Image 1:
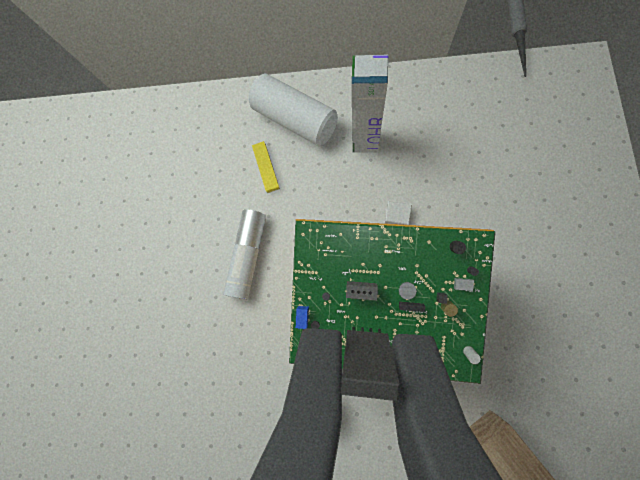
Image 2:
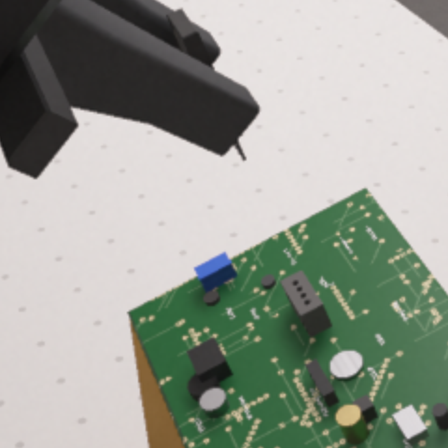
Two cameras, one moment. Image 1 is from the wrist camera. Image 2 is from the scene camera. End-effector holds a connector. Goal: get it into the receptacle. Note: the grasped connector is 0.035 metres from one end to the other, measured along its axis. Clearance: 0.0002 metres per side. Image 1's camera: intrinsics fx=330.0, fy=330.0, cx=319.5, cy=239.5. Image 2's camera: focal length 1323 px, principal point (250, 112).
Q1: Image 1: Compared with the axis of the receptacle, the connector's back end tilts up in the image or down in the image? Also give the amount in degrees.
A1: 0°
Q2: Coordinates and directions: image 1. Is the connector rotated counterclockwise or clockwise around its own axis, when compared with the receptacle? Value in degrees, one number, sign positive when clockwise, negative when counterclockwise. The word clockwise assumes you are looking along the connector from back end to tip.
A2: 0
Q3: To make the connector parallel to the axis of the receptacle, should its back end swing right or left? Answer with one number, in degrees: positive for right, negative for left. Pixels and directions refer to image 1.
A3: 0
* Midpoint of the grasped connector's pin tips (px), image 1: (366, 329)
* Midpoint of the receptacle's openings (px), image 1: (361, 292)
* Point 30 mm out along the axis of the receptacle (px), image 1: (362, 312)
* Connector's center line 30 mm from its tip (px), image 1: (369, 378)
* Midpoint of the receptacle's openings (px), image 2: (301, 292)
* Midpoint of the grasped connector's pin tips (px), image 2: (238, 150)
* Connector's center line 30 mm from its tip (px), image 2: (189, 40)
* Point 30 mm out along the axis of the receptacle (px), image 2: (260, 201)
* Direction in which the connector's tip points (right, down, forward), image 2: [0.32, 0.75, 0.58]
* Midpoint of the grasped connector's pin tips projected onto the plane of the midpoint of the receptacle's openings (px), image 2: (303, 295)
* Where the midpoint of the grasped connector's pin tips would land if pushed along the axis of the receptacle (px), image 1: (364, 292)
